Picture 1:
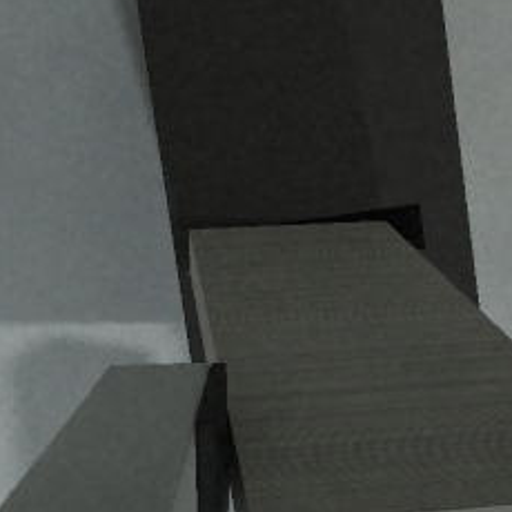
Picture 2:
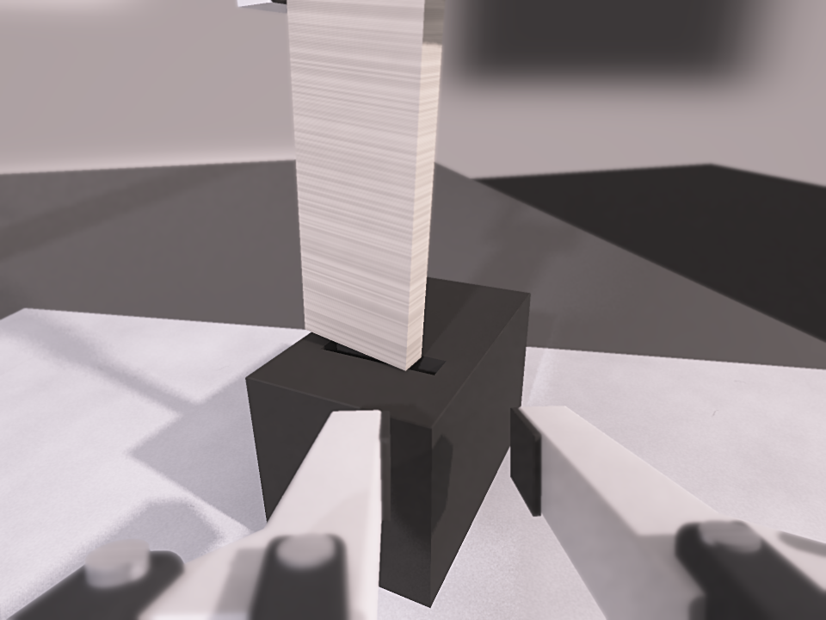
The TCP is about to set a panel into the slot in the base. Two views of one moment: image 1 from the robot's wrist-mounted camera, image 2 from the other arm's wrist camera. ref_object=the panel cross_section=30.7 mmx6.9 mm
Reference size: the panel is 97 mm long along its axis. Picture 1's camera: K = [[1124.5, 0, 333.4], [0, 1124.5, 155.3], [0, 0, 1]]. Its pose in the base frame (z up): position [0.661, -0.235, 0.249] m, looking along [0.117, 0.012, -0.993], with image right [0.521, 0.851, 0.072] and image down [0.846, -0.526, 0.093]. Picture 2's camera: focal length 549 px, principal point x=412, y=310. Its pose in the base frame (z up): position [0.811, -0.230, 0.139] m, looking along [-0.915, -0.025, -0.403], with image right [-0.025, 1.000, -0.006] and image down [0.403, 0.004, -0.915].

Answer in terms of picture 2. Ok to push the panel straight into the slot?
Not yet. Tilt the panel's rear end 3° left and 6° to the far side, pivoting on its tip. Roll it 7° counterclockwise, as seen from its rear end. Move the panel 5 mm right and 3 mm to the near side. Then push it straight in.
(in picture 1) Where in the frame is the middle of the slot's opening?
x=325, y=240
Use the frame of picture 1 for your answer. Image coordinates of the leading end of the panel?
x=288, y=246
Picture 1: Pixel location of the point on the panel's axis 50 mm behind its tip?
x=347, y=346
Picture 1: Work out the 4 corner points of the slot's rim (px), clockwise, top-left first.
x=223, y=231, x=419, y=203, x=425, y=248, x=230, y=277
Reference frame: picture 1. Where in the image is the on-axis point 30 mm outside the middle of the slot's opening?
x=339, y=278
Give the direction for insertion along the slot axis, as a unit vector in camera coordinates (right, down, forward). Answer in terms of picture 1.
[-0.07, -0.09, 0.99]
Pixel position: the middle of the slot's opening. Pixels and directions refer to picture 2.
x=381, y=354
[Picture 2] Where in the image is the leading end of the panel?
x=361, y=343
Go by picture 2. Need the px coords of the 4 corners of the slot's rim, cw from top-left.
x=320, y=348, x=336, y=336, x=446, y=361, x=434, y=375
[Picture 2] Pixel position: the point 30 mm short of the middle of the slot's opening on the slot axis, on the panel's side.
x=378, y=236
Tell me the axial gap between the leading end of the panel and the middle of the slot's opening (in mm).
2 mm
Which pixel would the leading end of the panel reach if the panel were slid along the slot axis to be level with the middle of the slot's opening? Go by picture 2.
x=361, y=349
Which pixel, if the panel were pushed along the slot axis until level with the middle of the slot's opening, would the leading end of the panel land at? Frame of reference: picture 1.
x=288, y=244
